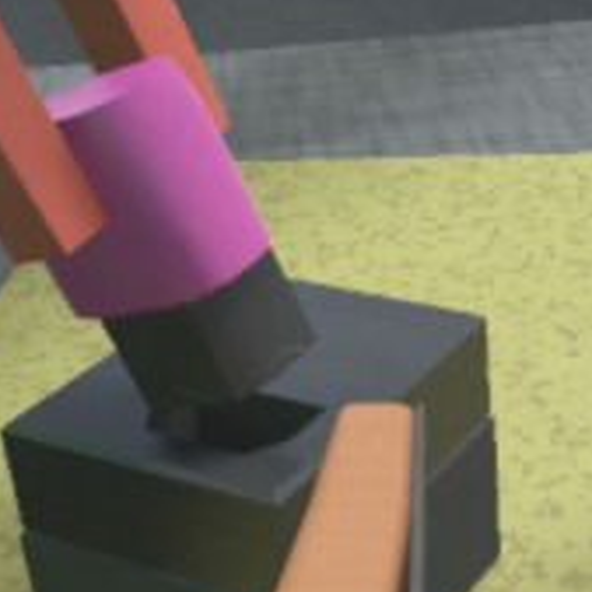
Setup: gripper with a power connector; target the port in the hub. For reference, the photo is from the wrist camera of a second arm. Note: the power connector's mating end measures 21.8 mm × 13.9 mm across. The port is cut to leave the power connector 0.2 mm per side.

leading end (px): [225, 377]
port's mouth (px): [226, 416]
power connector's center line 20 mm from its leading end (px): [150, 238]
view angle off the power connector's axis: 70.6 deg
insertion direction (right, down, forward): [0.05, 0.84, 0.53]
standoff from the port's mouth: 6.0 mm
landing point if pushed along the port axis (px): [231, 418]
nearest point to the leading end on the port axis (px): [220, 375]
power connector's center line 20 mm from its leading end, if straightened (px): [203, 230]

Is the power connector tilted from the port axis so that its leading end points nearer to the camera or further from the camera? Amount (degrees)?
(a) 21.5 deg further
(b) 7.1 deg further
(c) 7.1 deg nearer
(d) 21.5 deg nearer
c
